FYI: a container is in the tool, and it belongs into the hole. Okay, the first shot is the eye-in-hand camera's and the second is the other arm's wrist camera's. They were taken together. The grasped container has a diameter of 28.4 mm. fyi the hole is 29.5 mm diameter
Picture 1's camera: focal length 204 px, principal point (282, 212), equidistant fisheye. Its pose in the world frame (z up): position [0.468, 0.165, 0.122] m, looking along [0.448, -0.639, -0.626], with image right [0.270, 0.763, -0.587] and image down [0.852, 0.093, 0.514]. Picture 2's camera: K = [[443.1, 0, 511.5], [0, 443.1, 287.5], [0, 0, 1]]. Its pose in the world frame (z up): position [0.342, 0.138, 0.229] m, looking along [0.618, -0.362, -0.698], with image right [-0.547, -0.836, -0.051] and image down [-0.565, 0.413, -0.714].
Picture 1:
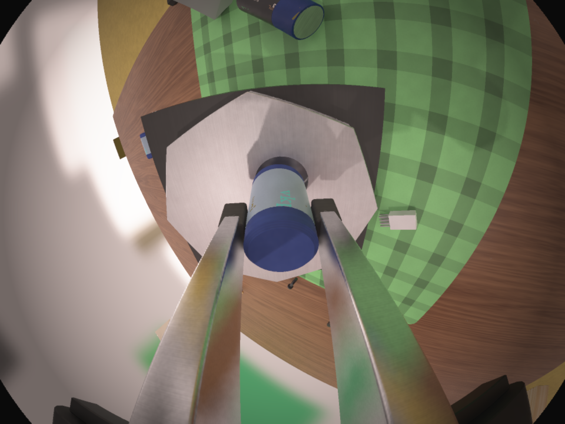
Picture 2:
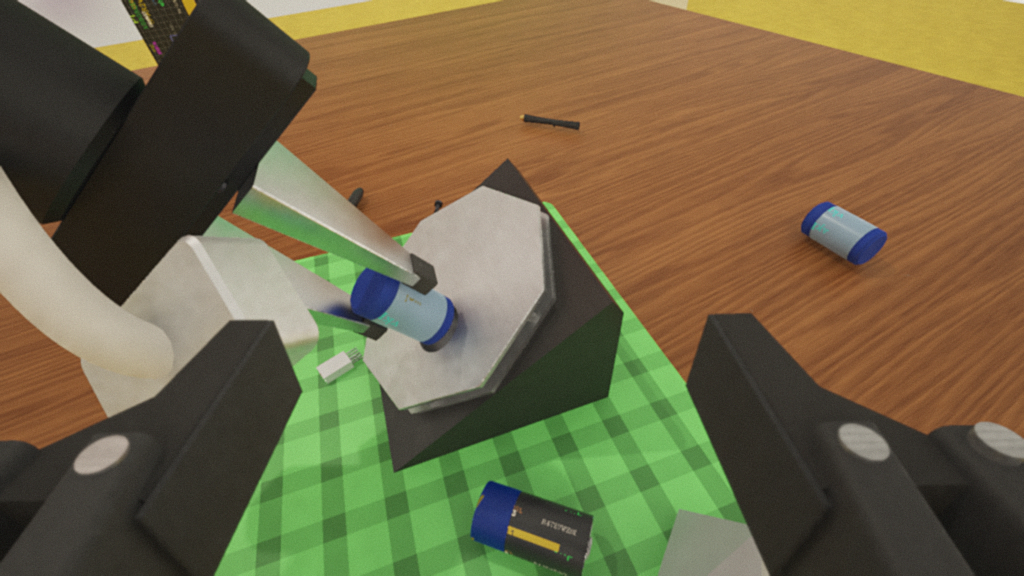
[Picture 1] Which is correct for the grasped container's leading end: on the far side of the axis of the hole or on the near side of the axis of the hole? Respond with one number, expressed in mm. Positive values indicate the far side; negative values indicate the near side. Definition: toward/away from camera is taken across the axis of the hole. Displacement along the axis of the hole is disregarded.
2
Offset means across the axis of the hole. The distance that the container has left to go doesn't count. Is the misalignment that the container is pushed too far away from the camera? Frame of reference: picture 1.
Yes
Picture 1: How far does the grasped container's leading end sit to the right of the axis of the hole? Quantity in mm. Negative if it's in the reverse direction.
-2
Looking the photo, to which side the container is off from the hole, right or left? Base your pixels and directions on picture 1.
Left
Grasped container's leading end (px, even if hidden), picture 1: (278, 186)
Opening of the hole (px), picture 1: (281, 181)
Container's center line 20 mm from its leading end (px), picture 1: (279, 207)
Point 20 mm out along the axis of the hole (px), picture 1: (280, 201)
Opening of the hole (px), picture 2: (438, 327)
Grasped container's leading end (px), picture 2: (438, 321)
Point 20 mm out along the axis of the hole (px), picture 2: (411, 313)
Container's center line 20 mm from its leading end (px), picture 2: (410, 307)
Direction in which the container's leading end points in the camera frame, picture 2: [0.63, 0.42, 0.65]
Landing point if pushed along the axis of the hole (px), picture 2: (439, 322)
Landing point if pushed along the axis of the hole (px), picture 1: (278, 185)
